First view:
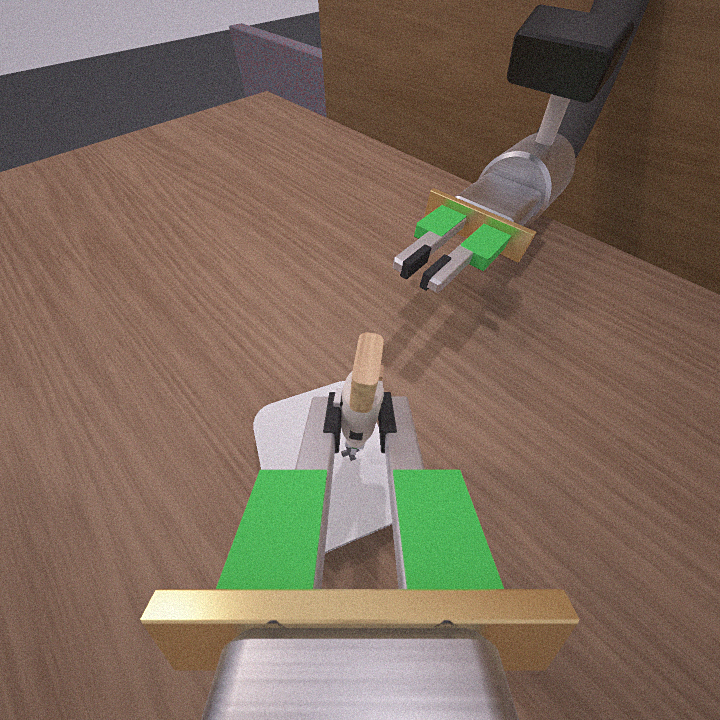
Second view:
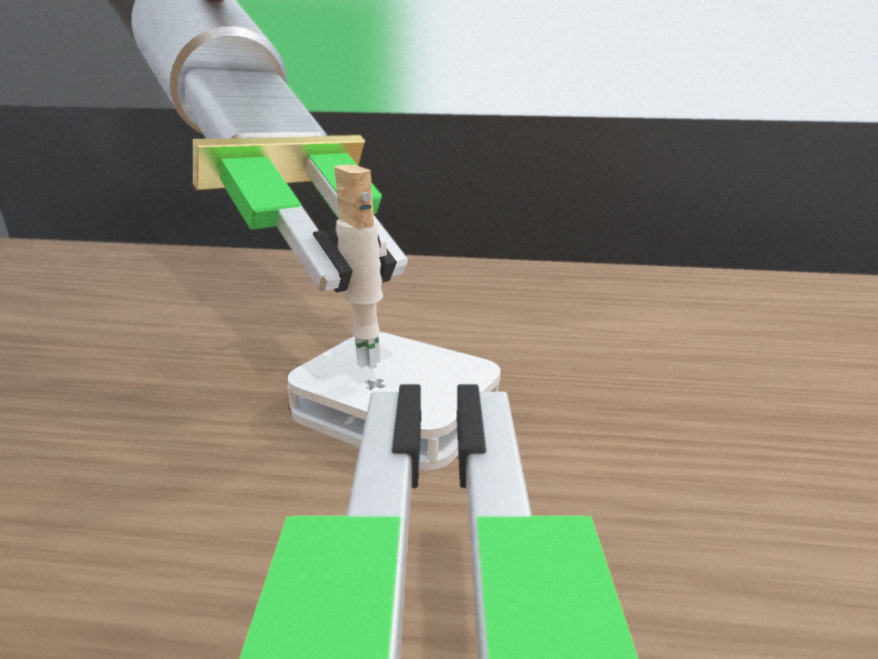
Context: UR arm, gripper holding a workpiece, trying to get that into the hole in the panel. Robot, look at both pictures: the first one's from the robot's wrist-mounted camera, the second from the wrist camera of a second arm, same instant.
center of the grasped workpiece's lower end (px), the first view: (354, 445)
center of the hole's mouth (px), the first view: (350, 451)
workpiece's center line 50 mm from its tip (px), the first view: (360, 409)
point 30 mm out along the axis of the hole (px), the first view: (349, 435)
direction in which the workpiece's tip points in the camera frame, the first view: [-0.07, 0.56, 0.83]
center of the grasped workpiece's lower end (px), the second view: (369, 363)
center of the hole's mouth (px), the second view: (374, 384)
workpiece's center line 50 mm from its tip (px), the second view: (360, 265)
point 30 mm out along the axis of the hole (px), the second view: (372, 328)
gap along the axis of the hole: 0.0120 m
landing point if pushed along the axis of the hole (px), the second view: (370, 385)
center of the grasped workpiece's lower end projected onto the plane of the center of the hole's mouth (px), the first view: (354, 451)
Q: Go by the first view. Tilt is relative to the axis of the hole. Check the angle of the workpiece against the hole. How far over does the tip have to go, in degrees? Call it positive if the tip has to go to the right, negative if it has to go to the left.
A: +4°
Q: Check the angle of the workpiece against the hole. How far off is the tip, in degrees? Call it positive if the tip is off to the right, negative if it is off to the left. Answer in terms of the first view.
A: -4°
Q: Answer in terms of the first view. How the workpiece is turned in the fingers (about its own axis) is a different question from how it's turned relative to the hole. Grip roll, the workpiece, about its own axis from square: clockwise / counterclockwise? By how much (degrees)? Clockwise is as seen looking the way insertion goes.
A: clockwise, 8°
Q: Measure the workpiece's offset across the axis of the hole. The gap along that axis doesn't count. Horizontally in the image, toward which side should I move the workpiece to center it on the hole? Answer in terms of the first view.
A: The left.
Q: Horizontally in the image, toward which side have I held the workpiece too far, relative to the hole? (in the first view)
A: The right.
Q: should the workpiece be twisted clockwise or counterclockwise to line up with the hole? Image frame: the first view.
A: counterclockwise
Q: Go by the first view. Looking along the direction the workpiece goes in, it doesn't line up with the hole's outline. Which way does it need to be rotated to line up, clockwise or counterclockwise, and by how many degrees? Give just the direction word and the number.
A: counterclockwise 29
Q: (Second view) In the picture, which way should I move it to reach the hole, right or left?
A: right
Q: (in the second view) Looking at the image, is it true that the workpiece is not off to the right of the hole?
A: Yes
